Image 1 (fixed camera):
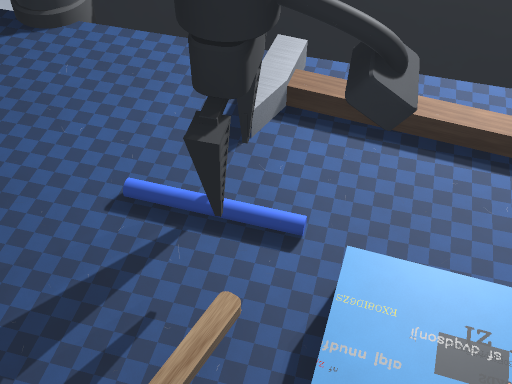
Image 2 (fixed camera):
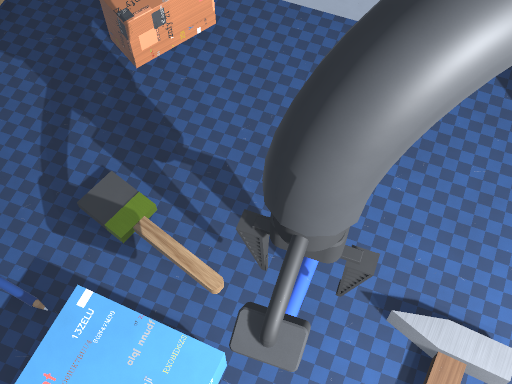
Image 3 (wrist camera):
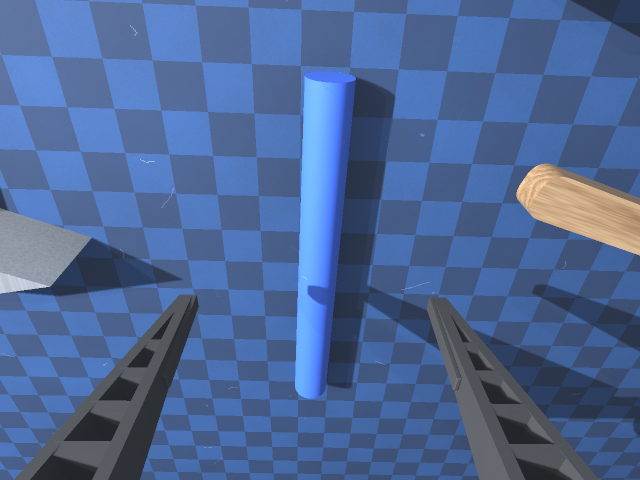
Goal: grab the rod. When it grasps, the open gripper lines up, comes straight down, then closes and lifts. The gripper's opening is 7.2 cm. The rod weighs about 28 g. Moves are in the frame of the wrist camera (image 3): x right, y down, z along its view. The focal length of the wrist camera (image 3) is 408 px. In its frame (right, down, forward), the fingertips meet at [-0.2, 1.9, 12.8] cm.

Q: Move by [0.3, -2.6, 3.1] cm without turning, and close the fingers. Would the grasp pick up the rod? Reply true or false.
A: true

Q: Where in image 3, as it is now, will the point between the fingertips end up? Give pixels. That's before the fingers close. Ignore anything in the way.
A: [322, 223]
